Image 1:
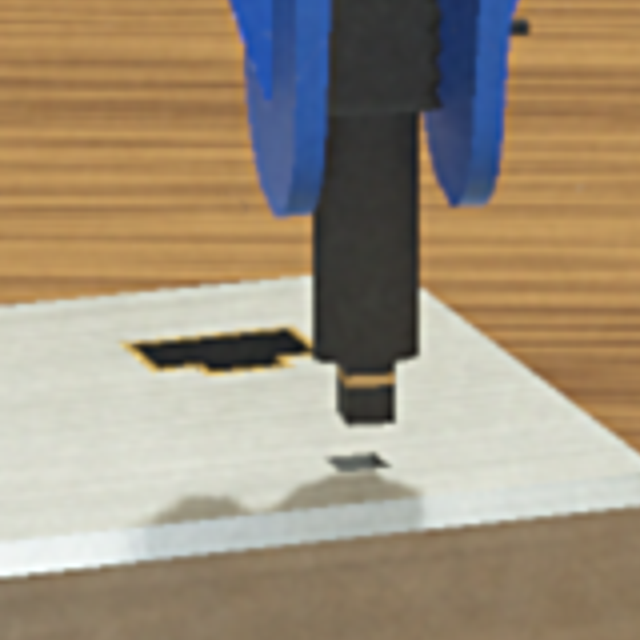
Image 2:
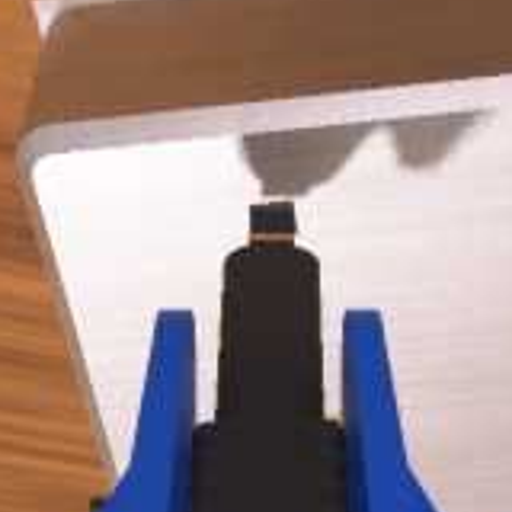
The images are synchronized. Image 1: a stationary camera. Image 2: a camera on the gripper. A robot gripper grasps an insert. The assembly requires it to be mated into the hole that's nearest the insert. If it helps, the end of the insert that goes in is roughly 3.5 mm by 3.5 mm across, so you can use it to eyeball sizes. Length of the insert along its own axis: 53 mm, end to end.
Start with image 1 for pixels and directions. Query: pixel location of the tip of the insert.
(366, 419)

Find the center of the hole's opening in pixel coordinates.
(357, 462)

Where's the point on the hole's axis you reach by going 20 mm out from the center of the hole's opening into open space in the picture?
(354, 180)

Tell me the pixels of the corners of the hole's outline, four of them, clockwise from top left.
(322, 458), (374, 452), (392, 467), (340, 472)

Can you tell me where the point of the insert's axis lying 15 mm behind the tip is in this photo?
(365, 206)

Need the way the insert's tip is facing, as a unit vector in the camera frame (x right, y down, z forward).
[-0.01, 0.94, 0.34]

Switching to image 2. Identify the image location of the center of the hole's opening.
(273, 219)

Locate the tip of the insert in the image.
(271, 226)

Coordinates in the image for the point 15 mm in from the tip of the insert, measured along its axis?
(270, 368)

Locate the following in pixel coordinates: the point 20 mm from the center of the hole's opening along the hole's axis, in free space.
(274, 407)

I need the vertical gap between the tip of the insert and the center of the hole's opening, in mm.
4

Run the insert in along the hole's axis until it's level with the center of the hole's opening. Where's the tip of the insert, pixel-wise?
(271, 194)

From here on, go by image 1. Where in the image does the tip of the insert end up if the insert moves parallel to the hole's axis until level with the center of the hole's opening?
(366, 473)

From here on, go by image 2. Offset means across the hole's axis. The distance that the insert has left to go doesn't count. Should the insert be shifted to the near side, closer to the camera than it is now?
No

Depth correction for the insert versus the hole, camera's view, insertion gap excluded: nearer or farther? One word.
farther

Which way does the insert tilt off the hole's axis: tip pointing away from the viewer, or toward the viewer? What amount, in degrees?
0.1 deg toward

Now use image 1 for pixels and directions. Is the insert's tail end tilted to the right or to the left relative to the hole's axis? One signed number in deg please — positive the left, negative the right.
-0.4

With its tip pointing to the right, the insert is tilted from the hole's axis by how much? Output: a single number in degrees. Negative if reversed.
-0.4

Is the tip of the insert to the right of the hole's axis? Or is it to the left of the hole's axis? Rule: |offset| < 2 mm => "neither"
neither
